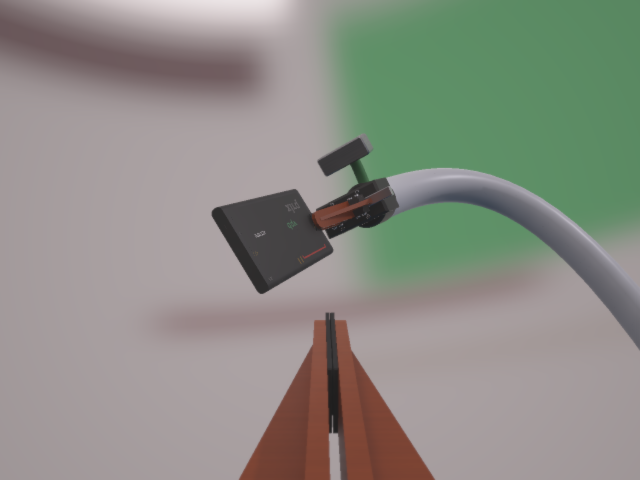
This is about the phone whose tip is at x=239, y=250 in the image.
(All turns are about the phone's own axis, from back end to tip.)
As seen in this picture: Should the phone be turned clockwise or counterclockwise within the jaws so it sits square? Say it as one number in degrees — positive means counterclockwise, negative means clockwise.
-6.7
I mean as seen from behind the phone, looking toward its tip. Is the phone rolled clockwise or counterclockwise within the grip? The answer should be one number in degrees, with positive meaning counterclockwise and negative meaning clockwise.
-6.7
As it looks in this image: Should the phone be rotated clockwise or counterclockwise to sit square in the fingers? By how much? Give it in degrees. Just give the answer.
Clockwise, 6.7°
